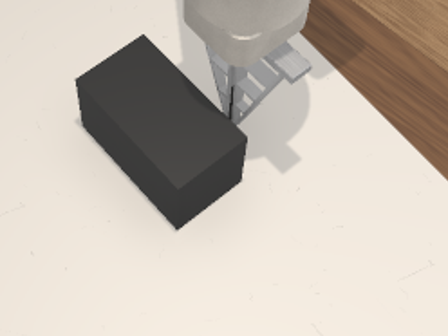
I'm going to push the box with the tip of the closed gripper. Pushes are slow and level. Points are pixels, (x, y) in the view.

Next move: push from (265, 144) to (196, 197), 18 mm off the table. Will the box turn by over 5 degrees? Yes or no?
Yes
